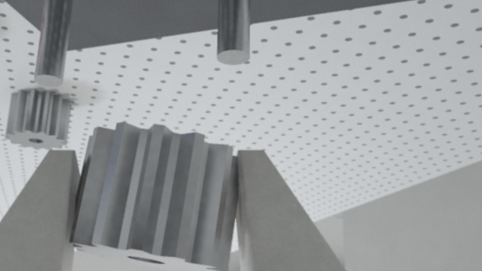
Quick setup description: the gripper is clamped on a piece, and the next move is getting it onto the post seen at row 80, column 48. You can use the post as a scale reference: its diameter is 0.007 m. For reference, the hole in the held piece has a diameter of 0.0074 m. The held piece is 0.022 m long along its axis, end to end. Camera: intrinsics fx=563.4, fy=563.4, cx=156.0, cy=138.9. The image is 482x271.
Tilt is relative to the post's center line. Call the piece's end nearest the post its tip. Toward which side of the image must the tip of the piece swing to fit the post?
Left
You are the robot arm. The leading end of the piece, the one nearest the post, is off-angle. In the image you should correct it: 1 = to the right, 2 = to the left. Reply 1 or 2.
2
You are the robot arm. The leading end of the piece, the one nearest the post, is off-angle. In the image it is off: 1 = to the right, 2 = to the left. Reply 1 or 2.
1
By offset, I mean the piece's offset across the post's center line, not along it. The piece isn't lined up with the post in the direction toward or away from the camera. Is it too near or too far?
Too near
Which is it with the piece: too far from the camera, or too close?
Too close to the camera, 20 mm.
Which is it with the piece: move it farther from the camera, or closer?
Move it farther from the camera, 20 mm.
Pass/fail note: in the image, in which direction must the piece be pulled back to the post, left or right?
Left
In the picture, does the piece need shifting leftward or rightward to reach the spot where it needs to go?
It needs shifting leftward.
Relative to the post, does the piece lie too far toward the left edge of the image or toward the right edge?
It lies too far toward the right edge.
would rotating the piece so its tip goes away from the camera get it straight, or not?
yes
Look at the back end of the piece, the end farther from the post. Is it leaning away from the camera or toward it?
Away
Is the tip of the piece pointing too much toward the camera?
Yes
